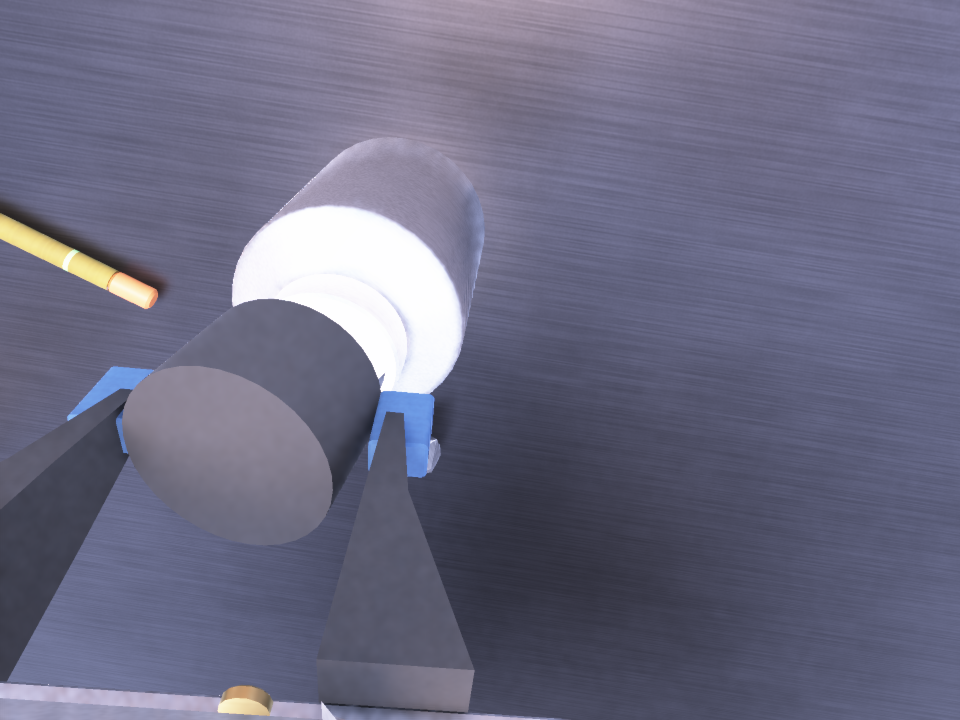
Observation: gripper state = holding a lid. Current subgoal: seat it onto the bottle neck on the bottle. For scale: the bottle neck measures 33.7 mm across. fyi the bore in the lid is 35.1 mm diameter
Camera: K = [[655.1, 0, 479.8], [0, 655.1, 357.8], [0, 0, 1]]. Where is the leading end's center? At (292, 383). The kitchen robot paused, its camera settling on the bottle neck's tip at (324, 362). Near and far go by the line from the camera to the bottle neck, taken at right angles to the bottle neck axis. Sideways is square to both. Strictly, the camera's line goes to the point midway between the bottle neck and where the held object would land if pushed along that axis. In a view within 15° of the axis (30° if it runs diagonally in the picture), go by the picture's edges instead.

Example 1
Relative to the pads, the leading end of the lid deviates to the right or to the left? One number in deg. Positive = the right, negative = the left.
+11

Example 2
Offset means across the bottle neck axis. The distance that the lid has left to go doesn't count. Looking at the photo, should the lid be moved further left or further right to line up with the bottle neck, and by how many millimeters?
Further right, 4 mm

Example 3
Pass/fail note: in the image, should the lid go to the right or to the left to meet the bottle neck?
To the right

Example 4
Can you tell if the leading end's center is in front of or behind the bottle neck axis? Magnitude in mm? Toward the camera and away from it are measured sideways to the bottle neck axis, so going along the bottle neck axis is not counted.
in front, 2 mm

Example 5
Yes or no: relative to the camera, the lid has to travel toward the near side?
No
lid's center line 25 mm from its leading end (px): (227, 461)
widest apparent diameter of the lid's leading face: 192 px
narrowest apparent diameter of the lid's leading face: 142 px
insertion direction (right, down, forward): [0.08, -0.52, 0.85]
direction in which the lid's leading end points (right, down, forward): [0.20, -0.49, 0.85]
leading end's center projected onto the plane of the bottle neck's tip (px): (313, 347)
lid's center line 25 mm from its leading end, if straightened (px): (244, 465)
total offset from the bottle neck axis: 4 mm
